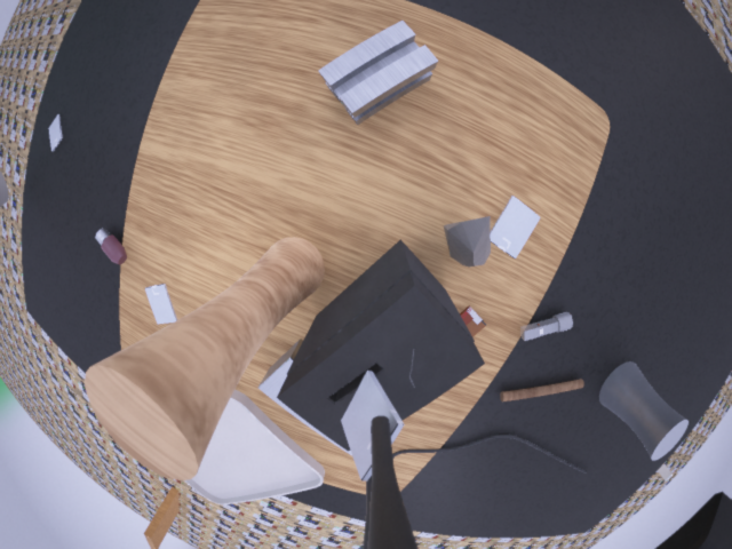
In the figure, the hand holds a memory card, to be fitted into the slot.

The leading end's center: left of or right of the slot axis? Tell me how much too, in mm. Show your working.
Leading end at (356, 397), slot at (354, 385)
Gap along the axis ≈ 3.2 mm
Pushed straight in, it lands at (356, 391)
Its miss has a component of 3.3 px right
Scale that way ≈ 2.64 px/mm
Offset = 3.3 / 2.64 = 1.2 mm
Final answer: right, 1.2 mm

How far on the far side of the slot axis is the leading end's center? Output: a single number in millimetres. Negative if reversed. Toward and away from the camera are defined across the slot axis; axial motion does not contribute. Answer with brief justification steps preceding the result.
Leading end at (356, 397), slot at (354, 385)
Gap along the axis ≈ 3.2 mm
Pushed straight in, it lands at (356, 391)
Its miss has a component of 6.4 px away from the camera
Scale that way ≈ 2.02 px/mm
Offset = 6.4 / 2.02 = 3.2 mm
Final answer: +3.2

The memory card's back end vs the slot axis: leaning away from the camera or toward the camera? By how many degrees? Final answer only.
toward, 8°

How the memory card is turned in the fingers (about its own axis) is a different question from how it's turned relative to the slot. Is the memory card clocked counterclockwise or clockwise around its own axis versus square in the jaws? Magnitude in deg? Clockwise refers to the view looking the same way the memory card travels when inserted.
clockwise, 24°

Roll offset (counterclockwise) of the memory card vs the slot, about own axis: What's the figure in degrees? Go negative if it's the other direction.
+20

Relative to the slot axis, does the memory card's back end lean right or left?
right

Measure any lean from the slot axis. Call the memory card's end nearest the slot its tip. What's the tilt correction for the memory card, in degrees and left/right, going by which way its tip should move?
17° right
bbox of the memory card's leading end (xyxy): [340, 369, 372, 421]
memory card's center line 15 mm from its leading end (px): (366, 421)
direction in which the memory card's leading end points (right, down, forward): [-0.26, -0.19, 0.95]
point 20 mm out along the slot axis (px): (348, 421)
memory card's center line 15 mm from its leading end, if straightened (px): (352, 424)
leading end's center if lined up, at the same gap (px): (353, 390)
